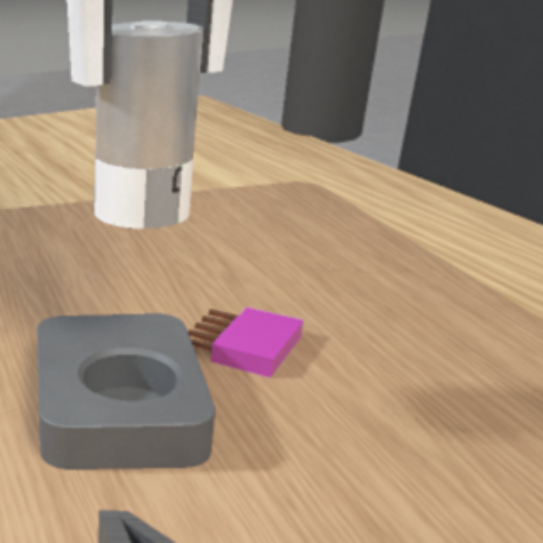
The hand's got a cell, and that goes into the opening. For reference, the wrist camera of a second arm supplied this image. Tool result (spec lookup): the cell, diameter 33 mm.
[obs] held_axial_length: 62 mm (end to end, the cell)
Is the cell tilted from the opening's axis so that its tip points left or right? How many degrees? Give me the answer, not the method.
0 degrees

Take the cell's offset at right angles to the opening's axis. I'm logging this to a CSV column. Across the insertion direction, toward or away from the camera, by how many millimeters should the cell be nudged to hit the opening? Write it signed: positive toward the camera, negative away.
6.1

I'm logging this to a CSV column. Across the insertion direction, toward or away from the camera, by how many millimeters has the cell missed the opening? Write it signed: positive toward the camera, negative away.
-6.1

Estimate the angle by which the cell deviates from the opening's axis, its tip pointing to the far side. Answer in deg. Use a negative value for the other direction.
-1
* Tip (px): (141, 212)
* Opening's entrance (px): (129, 372)
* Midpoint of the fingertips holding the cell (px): (148, 75)
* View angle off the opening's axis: 59 degrees
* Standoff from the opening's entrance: 61.9 mm
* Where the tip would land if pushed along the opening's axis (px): (134, 365)
